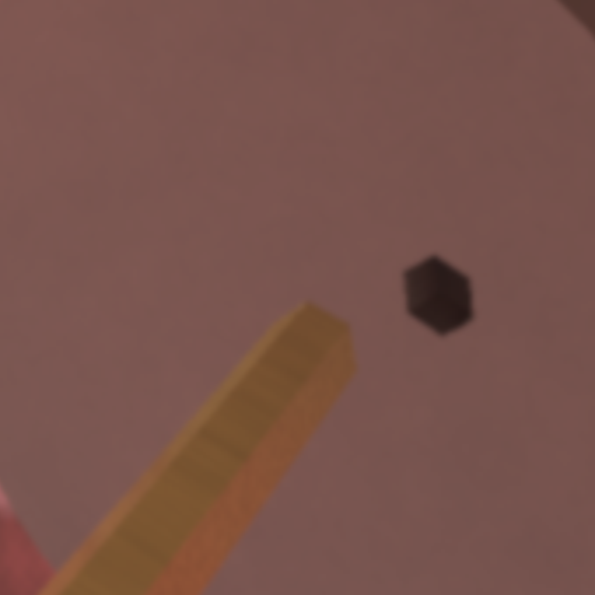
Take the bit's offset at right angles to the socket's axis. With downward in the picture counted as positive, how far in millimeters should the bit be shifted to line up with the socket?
+3.9 mm

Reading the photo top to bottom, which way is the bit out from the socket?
Toward the top

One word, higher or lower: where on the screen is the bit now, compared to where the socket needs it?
higher

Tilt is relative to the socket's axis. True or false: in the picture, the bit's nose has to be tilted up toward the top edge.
False

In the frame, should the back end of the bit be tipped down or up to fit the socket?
up

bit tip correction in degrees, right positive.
8

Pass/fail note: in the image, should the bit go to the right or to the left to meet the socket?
To the left

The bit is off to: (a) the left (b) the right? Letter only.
b
